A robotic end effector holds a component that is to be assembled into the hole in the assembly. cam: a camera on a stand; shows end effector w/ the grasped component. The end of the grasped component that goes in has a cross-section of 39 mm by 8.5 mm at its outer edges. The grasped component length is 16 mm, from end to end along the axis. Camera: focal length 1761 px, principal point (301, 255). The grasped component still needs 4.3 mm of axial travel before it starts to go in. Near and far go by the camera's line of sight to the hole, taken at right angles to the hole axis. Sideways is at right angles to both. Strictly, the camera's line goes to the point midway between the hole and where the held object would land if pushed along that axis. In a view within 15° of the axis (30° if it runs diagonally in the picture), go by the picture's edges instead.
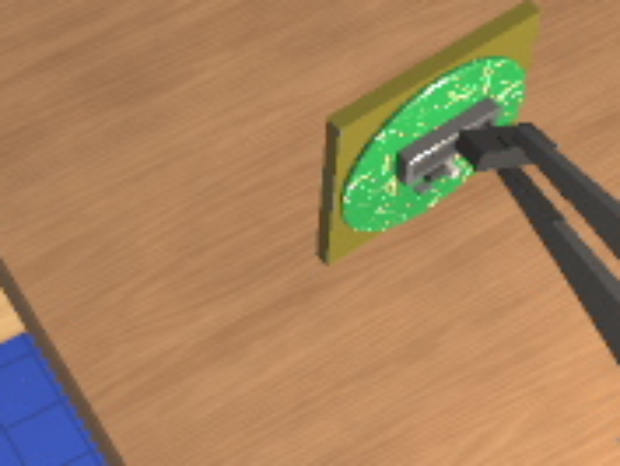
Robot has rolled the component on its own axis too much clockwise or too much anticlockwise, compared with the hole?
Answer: clockwise
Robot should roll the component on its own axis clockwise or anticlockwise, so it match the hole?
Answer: anticlockwise
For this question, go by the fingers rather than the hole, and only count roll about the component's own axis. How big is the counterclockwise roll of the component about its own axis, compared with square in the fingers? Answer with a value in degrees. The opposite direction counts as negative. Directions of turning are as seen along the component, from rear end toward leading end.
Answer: 0
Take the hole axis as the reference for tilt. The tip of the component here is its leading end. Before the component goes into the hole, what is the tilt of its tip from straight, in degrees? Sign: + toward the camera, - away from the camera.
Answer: -11°
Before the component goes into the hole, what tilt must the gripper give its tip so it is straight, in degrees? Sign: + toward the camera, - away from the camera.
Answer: +11°
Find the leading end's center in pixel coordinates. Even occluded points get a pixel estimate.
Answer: (492, 134)
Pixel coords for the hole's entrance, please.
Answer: (452, 147)
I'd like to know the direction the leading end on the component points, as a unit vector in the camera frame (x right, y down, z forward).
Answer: [-0.53, -0.63, 0.56]
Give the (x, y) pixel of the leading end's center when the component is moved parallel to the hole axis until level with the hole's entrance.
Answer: (485, 126)
